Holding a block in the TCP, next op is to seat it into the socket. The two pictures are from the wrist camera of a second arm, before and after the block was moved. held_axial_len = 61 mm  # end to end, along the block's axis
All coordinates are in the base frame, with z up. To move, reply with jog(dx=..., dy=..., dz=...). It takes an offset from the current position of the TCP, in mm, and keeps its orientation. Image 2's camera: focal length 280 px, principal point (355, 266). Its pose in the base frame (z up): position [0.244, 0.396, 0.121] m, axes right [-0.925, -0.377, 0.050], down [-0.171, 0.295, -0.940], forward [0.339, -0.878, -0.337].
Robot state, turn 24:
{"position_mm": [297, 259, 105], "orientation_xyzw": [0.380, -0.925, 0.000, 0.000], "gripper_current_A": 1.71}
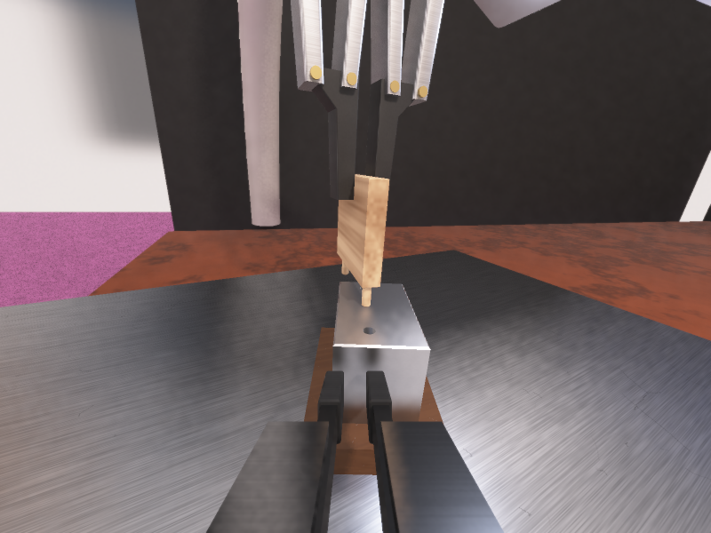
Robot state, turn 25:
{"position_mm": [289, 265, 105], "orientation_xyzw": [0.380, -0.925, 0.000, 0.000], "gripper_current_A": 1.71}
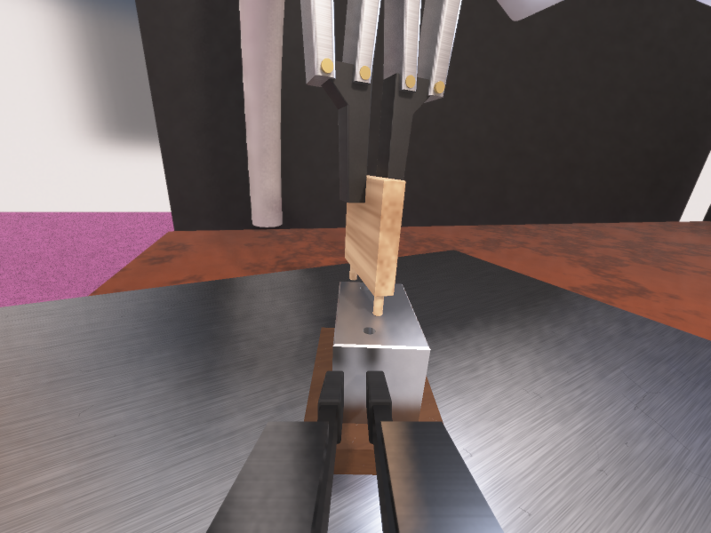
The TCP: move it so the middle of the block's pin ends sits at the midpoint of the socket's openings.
jog(dx=-6, dy=12, dz=0)

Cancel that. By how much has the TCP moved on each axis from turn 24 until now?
[-8, 6, 0]

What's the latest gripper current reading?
1.71 A

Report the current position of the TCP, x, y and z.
[289, 265, 105]
